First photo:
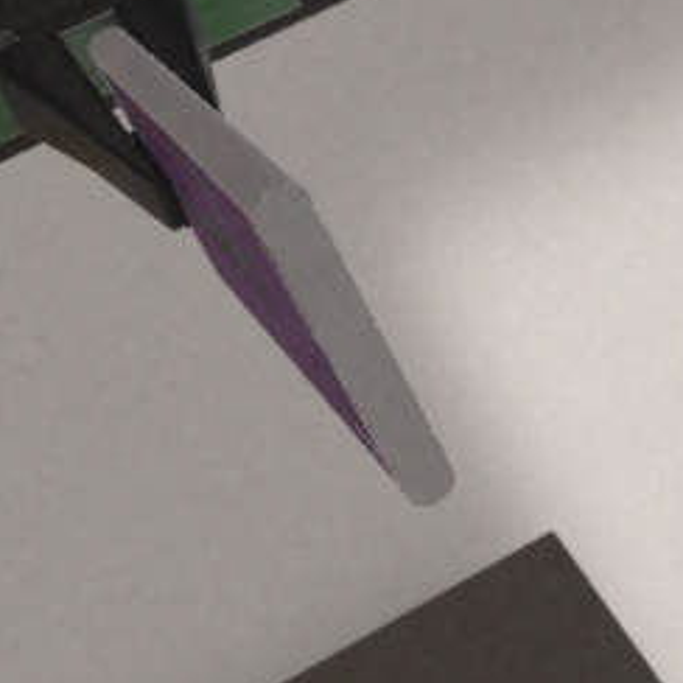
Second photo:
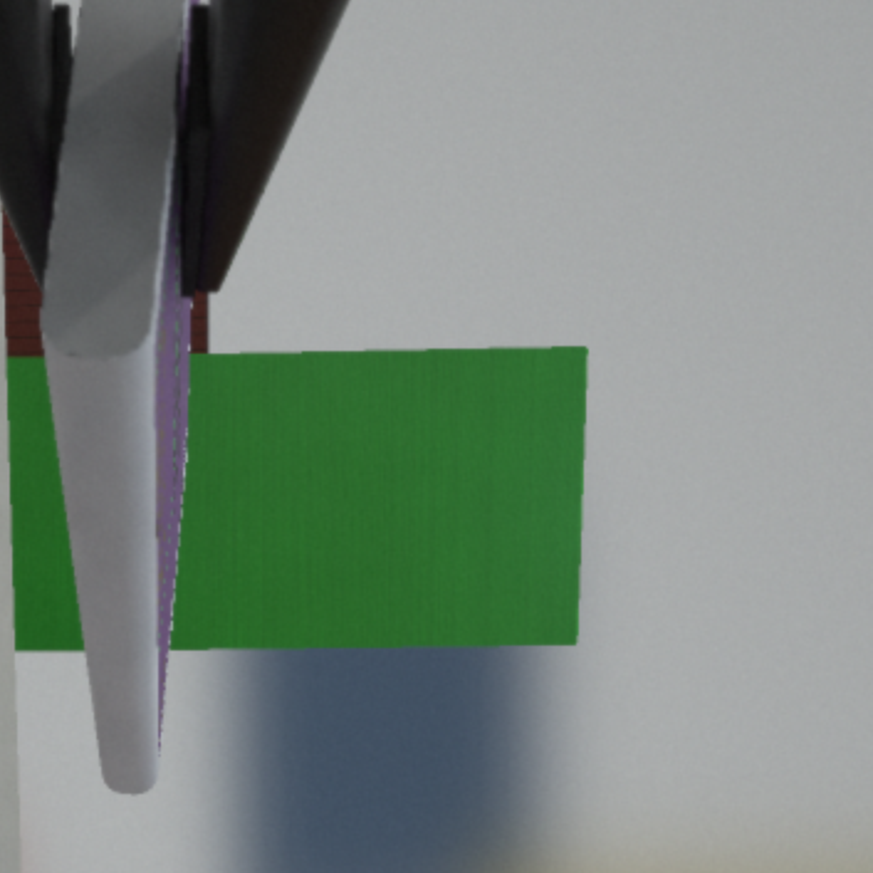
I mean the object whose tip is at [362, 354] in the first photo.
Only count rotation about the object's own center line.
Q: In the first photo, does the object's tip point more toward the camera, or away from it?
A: toward

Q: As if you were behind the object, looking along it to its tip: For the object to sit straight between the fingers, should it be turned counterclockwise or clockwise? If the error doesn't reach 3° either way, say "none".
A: counterclockwise

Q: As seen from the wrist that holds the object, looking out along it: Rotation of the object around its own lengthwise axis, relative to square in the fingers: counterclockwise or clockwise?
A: clockwise
